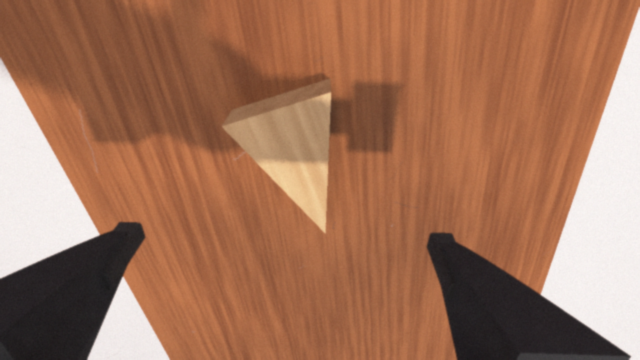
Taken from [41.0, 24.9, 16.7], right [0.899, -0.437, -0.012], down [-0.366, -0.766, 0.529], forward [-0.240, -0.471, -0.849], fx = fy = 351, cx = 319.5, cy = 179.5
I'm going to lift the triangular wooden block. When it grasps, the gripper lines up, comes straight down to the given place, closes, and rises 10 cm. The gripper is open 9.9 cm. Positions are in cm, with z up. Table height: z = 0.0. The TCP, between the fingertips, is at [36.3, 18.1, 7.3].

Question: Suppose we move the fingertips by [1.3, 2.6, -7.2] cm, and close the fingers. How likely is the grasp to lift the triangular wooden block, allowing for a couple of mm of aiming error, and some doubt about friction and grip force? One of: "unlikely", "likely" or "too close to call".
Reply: too close to call

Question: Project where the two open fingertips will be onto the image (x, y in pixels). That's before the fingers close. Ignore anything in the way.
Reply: [194, 86] and [400, 93]

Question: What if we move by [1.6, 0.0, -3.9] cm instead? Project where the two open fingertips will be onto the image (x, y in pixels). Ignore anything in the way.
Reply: [212, 159] and [441, 167]

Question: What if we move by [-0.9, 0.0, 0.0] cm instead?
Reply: [124, 238] and [402, 248]
